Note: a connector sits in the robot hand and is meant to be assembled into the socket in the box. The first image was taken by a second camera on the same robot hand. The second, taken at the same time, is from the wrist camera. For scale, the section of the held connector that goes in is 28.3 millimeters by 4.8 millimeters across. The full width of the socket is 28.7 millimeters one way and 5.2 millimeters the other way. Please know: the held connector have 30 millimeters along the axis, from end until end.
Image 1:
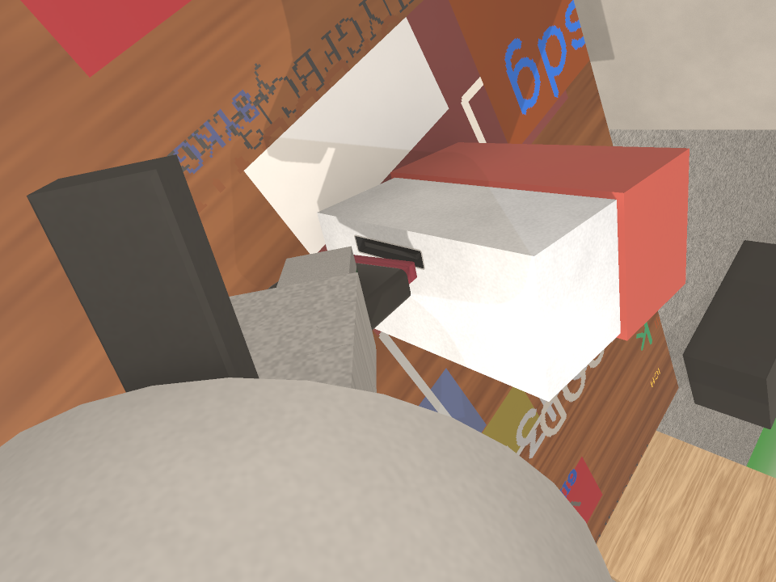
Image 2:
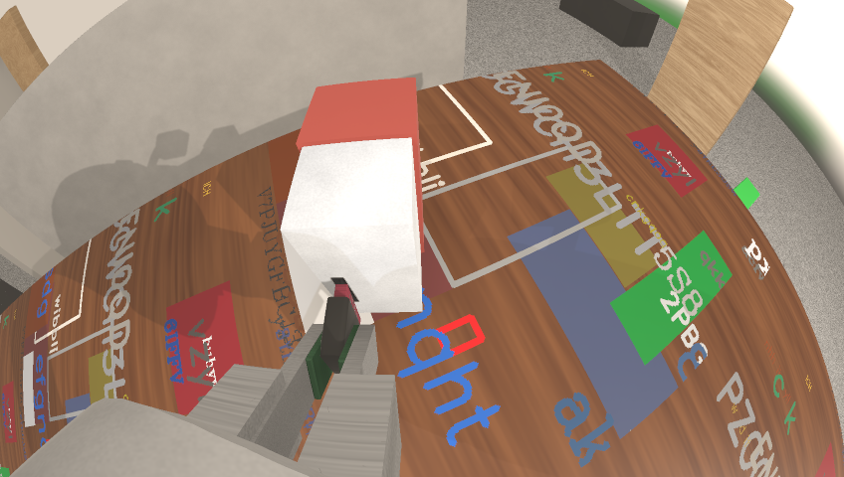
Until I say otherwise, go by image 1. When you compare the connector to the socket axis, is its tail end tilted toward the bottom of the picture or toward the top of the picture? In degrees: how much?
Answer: Down, 6°

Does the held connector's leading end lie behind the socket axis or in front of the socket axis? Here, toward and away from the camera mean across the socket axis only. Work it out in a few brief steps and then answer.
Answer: Image 1: leading end at (374, 264), socket at (387, 251)
Image 2: leading end at (349, 302), socket at (346, 290)
Let g be the gap along the axis, d the offset away from image 1's camera, and s the offset downward in image 1
s ≈ 1.5 mm
In image 1 it looks 4.9 mm out along the axis: 0.83 g + 0.55 d = 4.9
In image 2 it looks 1.7 mm across the axis (right is positive): 0.69 d + 0.73 s = 1.7
Solving: g = 5.3 mm, d = 0.9 mm
So: Behind

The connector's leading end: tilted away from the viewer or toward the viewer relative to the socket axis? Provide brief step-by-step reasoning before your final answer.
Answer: Leading end at (374, 264)
10 mm back along its center line: (353, 280)
If it were straight, that would be at (347, 279)
The difference has a component of 3.3 px toward the viewer
At about 1.78 px/mm, that's 3.3 / 1.78 = 1.9 mm
Its tail end leans asin(1.9 / 10) = 11° that way, so its leading end points away from the viewer
So: Away

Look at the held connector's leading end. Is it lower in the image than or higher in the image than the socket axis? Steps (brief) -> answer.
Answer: Leading end at (374, 264), socket at (387, 251)
Gap along the axis ≈ 5.3 mm
Pushed straight in, it lands at (388, 256)
Its miss has a component of 5.2 px toward the bottom of the picture
Scale that way ≈ 3.49 px/mm
Offset = 5.2 / 3.49 = 1.5 mm
So: Lower
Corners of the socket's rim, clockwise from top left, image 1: (354, 235), (420, 251), (424, 268), (358, 251)
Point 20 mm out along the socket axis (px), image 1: (332, 281)
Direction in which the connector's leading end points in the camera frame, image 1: [0.57, -0.47, 0.68]
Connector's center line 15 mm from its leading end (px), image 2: (345, 334)
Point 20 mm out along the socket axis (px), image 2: (343, 336)
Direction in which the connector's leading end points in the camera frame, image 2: [-0.03, -0.74, 0.67]
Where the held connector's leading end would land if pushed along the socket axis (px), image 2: (349, 290)

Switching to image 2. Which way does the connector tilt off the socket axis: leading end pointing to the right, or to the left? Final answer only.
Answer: Right

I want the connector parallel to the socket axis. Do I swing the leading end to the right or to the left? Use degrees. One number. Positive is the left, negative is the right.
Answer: 3
